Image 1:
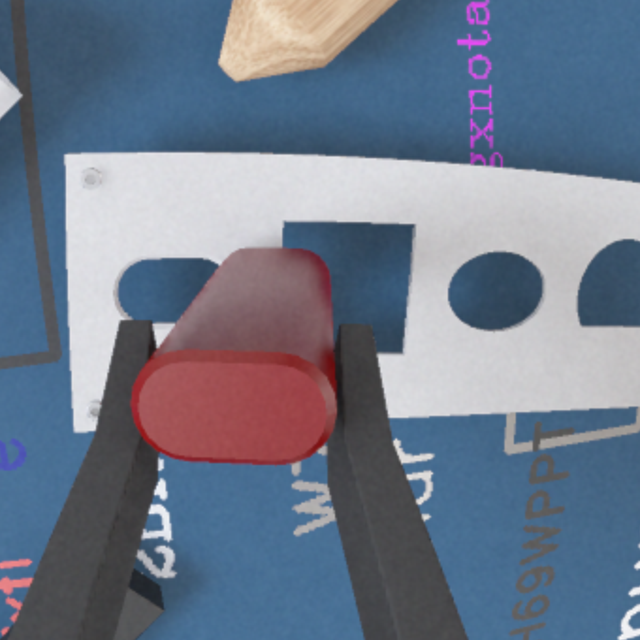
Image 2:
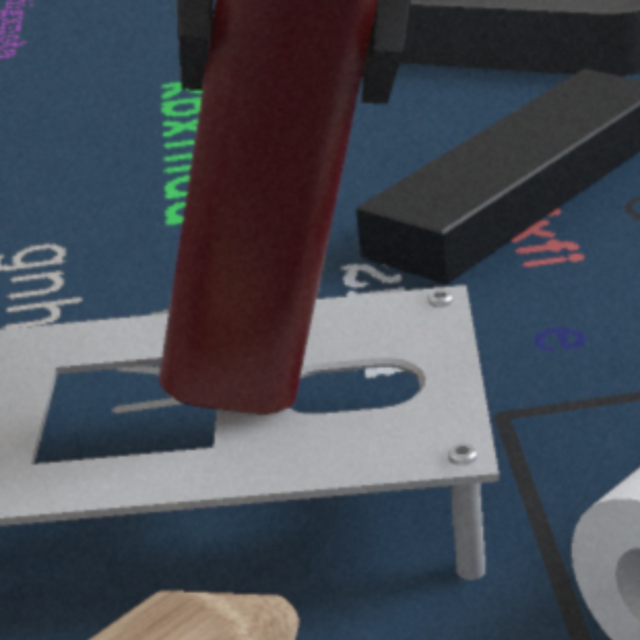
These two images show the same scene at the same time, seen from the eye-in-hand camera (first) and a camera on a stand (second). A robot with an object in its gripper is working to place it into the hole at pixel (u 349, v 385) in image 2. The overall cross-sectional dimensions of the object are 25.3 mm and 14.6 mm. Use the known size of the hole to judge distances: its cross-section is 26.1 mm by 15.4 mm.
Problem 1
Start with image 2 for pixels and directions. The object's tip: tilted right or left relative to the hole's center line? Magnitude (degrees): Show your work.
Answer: Tip at (227, 391)
50 mm back along its center line: (270, 145)
If it were straight, that would be at (187, 140)
The difference has a component of 82.3 px right
At about 6.0 px/mm, that's 82.3 / 6.0 = 13.7 mm
Its tail end leans asin(13.7 / 50) = 16° that way, so its tip points left
Final answer: 16° left

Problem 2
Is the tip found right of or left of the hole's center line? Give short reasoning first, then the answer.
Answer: Tip at (227, 391), hole at (349, 385)
Gap along the axis ≈ 3.3 mm
Pushed straight in, it lands at (229, 406)
Its miss has a component of 122.2 px left
Scale that way ≈ 5.45 px/mm
Offset = 122.2 / 5.45 = 22.4 mm
Final answer: Left

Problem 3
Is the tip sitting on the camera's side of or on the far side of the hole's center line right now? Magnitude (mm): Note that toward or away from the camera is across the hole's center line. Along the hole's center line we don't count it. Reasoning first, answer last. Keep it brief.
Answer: Image 2: tip at (227, 391), hole at (349, 385)
Image 1: tip at (274, 278), hole at (174, 291)
Let g be the gap along the axis, d the offset away from image 2's camera, and s the offset to the right in image 2
s ≈ -22.4 mm
In image 2 it looks 1.4 mm out along the axis: 0.84 g + 0.53 d + 0.02 s = 1.4
In image 1 it looks 6.4 mm out along the axis: 0.24 g + 0.92 d - 0.31 s = 6.4
Solving: g = 3.1 mm, d = -1.4 mm
Final answer: 1.4 mm to the camera's side

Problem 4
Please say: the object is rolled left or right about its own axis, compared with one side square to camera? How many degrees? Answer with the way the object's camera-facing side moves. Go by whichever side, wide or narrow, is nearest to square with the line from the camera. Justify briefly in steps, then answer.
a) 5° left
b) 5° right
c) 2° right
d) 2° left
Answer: Across its tip, its midline runs from (165, 383) to (288, 399)
Square to the camera, that would run from (165, 380) to (288, 402)
So it's rolled about 5° right
Final answer: b

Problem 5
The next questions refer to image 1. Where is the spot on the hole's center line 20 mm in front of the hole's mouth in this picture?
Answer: (184, 313)

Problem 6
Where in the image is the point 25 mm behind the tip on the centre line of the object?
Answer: (266, 302)

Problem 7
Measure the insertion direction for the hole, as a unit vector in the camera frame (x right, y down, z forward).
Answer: [-0.18, -0.37, 0.91]

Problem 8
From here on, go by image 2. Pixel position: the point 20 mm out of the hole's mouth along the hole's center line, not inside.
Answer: (339, 290)

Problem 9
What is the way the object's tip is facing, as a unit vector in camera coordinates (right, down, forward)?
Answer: [-0.17, 0.85, 0.50]

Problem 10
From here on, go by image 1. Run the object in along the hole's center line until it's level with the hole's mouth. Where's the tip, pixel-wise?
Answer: (271, 275)
